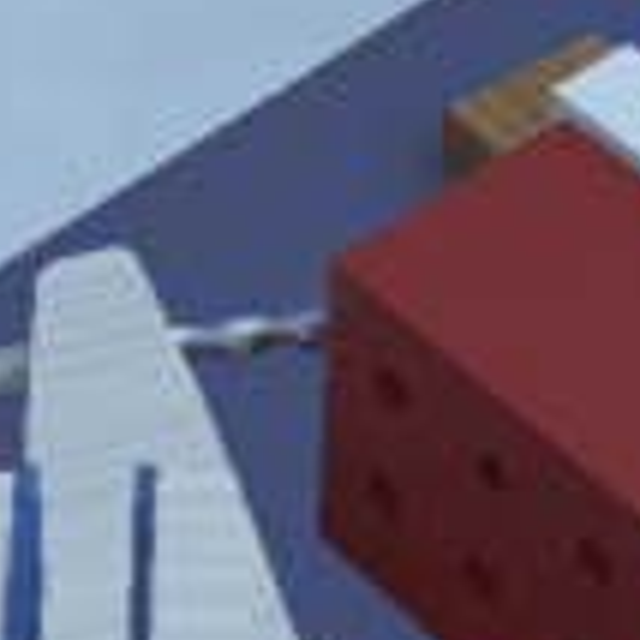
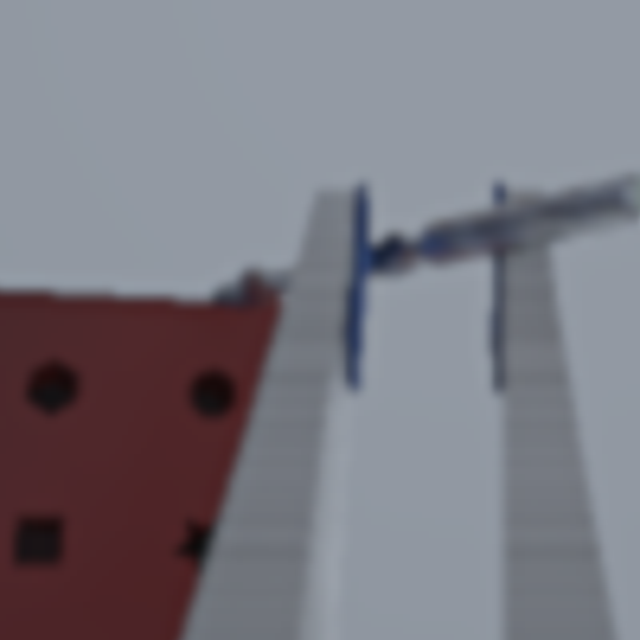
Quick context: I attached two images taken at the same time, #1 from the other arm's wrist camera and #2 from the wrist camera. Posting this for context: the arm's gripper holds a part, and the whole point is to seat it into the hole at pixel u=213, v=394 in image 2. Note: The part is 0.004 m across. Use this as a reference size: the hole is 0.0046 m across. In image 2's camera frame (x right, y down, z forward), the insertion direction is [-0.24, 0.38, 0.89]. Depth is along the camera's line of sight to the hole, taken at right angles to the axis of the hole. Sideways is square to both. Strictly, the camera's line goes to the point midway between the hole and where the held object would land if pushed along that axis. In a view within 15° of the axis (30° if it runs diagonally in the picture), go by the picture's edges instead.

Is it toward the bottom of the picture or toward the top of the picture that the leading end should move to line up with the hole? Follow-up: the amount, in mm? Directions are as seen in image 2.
Down, 9.1 mm
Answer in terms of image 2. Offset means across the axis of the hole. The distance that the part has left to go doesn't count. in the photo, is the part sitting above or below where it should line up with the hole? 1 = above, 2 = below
1
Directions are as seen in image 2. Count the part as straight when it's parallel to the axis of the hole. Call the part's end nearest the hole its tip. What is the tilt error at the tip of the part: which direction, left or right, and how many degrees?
Left, 29°
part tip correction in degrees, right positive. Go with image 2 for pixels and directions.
29
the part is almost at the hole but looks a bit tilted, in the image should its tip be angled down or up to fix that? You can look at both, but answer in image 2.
its tip should be angled down.
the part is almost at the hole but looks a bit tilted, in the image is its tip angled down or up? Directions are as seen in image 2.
its tip is angled up.
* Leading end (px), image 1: (316, 332)
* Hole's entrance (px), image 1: (391, 388)
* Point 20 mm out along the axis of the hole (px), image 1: (221, 495)
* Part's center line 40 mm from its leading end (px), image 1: (14, 370)
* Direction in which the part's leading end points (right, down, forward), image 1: [0.64, -0.01, 0.77]
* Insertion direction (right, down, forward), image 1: [0.76, -0.41, 0.50]
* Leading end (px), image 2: (226, 292)
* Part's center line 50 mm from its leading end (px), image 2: (614, 204)
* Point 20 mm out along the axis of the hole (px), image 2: (238, 354)
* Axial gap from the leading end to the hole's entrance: 1.0 mm
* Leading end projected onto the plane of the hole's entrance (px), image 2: (225, 294)
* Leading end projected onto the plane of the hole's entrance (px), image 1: (324, 327)
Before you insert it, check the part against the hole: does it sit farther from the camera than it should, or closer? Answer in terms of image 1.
Farther
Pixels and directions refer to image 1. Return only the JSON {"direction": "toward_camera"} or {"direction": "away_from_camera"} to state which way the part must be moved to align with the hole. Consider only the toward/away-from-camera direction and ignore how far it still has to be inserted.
{"direction": "toward_camera"}
